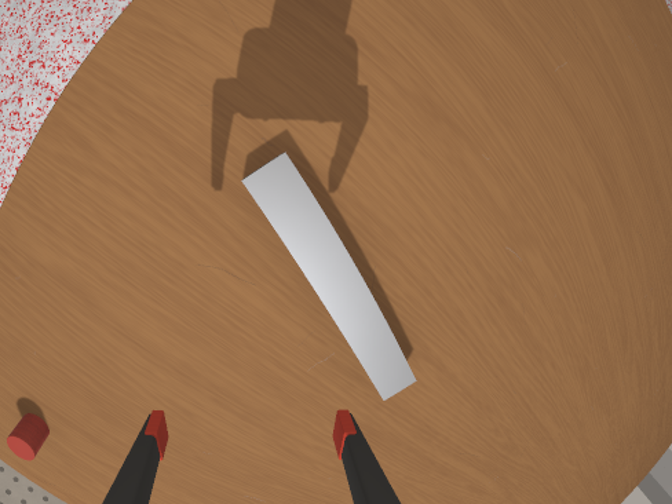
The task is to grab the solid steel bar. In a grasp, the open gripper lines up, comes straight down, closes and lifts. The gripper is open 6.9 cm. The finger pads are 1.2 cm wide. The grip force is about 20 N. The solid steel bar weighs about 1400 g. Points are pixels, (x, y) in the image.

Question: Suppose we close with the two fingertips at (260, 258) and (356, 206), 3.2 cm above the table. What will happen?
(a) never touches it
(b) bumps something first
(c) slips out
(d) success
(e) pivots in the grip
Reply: a
